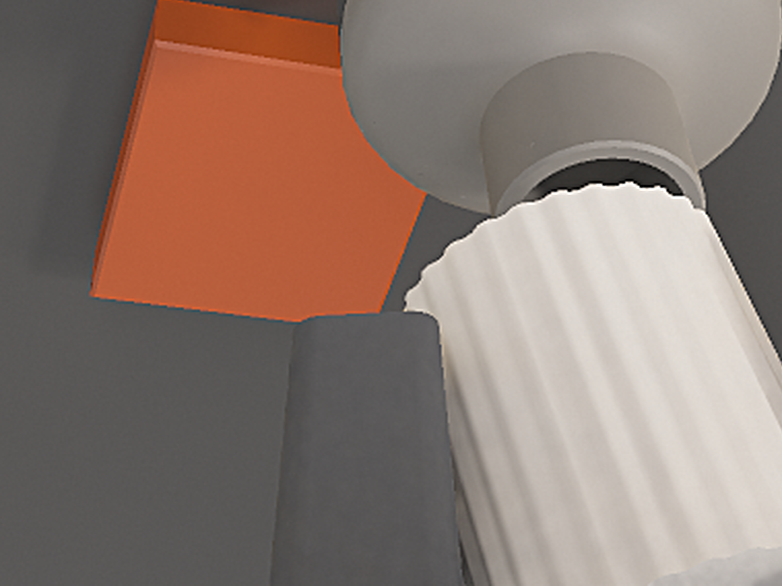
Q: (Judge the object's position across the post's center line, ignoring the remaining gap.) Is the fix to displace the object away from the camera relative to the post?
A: Yes
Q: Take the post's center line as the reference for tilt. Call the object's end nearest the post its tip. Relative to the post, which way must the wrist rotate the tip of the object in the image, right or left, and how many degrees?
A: Right, 9 degrees
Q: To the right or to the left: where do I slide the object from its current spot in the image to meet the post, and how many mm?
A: To the right, 4.2 mm
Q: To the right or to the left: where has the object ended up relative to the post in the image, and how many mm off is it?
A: To the left, 4.2 mm
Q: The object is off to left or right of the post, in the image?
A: Left
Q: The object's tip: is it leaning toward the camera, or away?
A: toward
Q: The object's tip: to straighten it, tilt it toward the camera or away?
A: Away, by 7°.
